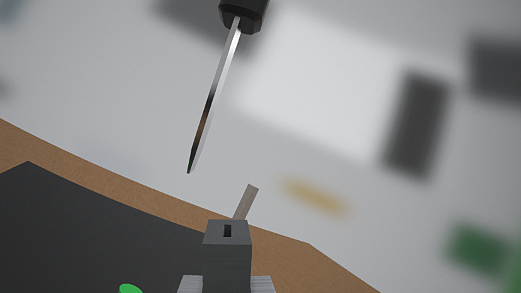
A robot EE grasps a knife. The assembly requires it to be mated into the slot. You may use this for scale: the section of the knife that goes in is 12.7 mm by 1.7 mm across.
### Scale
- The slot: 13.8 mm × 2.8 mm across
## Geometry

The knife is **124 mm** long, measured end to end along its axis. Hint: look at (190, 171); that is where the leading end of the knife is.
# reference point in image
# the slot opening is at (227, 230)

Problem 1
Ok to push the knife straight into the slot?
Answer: No. Tilt the knife's rear end 17.3° to the left and 3.8° further from the camera, pivoting on its tip. Turn it 2.5° anticlockwise, as seen from its rear end. Shift the knife 12.8 mm to the right and 9.1 mm further from the camera. Then guide it straight in.
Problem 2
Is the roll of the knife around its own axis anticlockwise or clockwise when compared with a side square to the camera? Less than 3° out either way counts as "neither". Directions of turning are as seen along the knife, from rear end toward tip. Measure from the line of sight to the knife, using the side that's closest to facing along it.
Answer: clockwise
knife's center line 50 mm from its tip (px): (237, 26)
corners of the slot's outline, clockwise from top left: (224, 224), (231, 224), (231, 237), (223, 237)
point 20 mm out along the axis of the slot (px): (228, 177)
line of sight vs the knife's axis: 78.2°
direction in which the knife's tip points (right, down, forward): [-0.31, 0.95, 0.09]
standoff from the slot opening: 23.4 mm
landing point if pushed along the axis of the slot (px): (191, 239)
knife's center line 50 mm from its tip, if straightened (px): (192, 22)
